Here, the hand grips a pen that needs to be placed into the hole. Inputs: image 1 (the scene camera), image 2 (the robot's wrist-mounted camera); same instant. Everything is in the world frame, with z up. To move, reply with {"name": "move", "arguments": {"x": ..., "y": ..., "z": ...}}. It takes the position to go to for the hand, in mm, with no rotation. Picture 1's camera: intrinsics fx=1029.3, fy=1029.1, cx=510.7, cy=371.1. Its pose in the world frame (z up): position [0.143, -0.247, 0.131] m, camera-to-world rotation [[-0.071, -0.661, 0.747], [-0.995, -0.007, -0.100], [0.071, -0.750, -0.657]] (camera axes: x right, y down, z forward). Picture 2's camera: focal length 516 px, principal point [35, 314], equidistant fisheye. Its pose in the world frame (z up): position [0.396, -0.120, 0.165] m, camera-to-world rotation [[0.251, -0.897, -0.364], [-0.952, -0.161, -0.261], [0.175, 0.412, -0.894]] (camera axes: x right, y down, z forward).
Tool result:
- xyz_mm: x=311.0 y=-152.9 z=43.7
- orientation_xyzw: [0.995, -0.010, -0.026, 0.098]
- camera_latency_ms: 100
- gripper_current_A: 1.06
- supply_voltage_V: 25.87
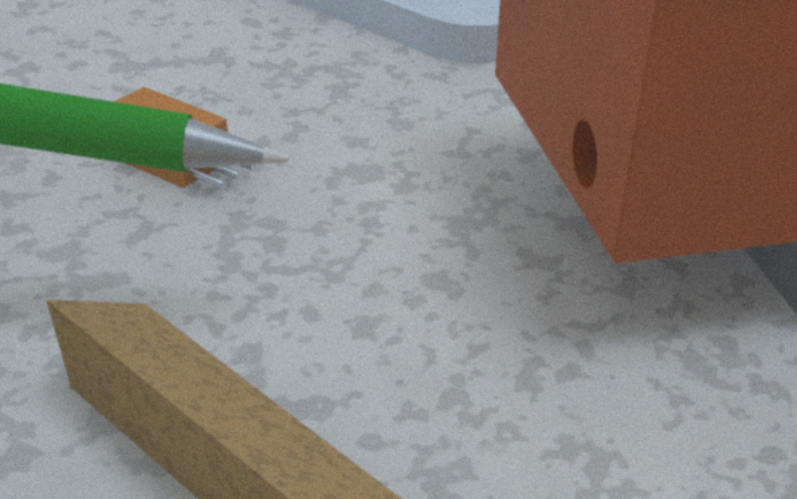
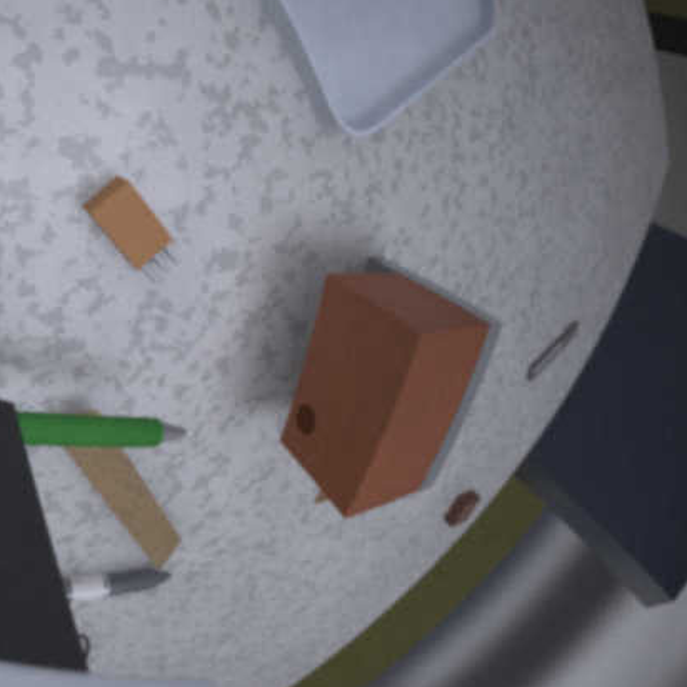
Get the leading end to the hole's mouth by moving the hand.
{"name": "move", "arguments": {"x": 319.0, "y": -207.8, "z": 41.8}}
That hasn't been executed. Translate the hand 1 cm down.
{"name": "move", "arguments": {"x": 311.0, "y": -152.9, "z": 33.7}}
